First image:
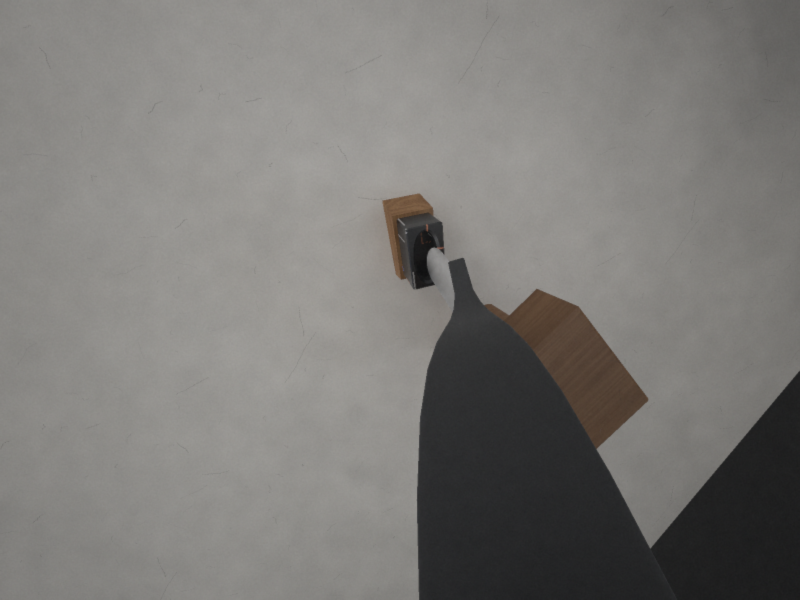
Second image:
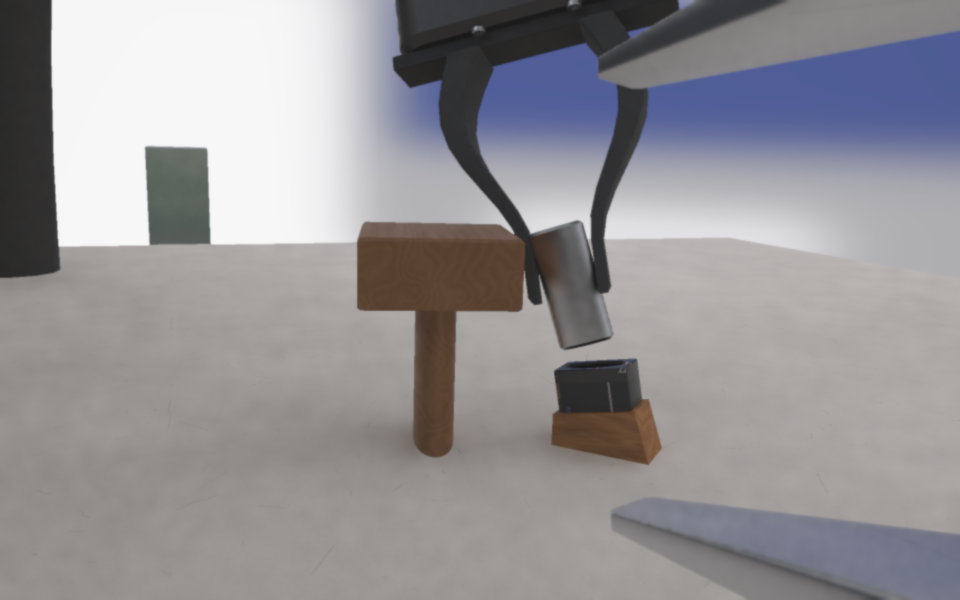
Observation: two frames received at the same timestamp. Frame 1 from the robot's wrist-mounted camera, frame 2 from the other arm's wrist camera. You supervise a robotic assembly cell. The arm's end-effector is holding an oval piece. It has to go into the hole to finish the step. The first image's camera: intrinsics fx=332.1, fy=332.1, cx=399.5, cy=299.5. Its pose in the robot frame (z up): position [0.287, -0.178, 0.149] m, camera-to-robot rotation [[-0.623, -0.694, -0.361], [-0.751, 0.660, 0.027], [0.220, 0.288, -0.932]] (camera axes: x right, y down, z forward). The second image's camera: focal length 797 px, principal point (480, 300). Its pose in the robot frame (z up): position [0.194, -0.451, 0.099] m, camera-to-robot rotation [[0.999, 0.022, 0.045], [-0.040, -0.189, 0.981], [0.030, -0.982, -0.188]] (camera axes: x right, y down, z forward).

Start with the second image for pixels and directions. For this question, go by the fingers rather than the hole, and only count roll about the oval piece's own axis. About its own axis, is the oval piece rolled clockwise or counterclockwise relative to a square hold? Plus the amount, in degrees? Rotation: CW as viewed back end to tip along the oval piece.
0°
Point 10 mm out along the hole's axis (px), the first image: (436, 267)
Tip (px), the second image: (587, 344)
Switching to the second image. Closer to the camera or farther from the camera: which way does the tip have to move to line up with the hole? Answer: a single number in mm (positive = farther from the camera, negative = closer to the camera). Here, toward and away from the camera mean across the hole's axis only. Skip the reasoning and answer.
+0.7
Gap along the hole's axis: 7.2 mm
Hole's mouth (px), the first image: (427, 257)
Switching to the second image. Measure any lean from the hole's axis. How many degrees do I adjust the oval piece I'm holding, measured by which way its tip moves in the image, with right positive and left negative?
-8°
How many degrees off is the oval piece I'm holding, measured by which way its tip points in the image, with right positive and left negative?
8°
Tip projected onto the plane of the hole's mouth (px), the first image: (431, 260)
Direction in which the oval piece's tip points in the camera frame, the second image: [0.27, 0.96, 0.03]
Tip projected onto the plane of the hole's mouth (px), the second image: (590, 365)
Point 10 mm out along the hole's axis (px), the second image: (591, 335)
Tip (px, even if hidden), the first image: (437, 267)
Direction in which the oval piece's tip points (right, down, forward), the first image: [-0.27, -0.58, 0.77]
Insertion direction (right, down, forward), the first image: [-0.25, -0.46, 0.85]
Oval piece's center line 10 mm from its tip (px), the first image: (447, 281)
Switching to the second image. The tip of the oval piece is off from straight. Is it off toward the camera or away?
toward
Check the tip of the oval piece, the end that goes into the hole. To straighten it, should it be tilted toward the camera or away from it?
Away from it
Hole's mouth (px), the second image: (595, 364)
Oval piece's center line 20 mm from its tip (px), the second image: (571, 287)
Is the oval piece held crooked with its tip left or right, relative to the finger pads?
Right
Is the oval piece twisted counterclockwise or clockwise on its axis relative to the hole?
Counterclockwise
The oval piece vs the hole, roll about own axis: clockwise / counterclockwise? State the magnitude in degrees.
14° counterclockwise
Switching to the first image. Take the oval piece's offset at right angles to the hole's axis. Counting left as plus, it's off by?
-1.5 mm
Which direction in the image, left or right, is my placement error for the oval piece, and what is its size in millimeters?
Right, 1.5 mm
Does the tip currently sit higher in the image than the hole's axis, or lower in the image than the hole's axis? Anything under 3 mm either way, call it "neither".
neither
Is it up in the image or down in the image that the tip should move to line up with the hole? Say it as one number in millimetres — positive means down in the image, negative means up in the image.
-1.2
